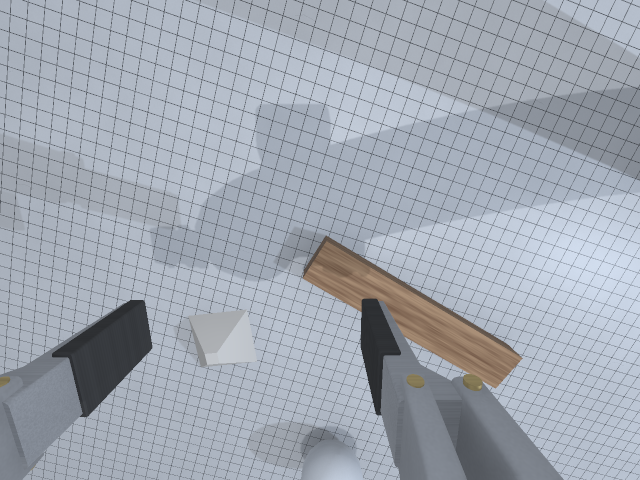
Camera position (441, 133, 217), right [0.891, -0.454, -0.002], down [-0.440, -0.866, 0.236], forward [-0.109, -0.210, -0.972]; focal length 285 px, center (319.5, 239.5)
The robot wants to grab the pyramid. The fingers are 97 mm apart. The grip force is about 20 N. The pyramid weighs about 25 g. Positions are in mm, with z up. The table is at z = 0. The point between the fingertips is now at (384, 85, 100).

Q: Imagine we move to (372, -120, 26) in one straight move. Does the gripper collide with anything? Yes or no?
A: Yes

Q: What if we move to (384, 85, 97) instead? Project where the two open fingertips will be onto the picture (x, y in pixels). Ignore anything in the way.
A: (153, 321) and (360, 320)

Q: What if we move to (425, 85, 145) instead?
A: (176, 348) and (511, 346)

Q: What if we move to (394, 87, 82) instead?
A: (184, 295) and (373, 294)

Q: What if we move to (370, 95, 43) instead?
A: (175, 275) and (324, 274)
